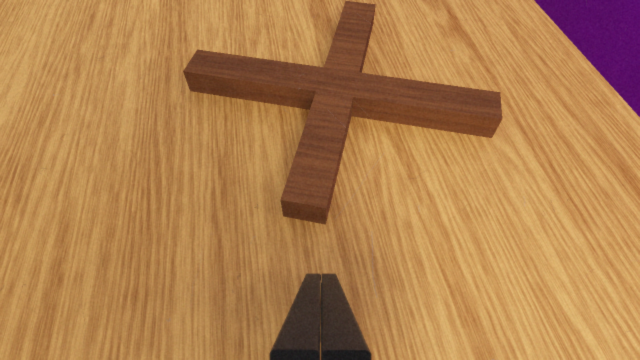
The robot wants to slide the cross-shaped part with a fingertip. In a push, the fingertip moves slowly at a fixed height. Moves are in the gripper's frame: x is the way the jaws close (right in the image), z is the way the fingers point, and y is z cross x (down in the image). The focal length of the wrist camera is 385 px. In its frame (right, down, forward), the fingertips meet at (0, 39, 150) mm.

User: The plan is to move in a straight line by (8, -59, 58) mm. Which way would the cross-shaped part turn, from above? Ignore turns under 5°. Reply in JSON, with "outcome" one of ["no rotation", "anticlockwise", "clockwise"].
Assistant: {"outcome": "no rotation"}

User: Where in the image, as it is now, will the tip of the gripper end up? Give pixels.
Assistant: (337, 124)

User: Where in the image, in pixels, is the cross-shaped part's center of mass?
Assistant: (337, 91)
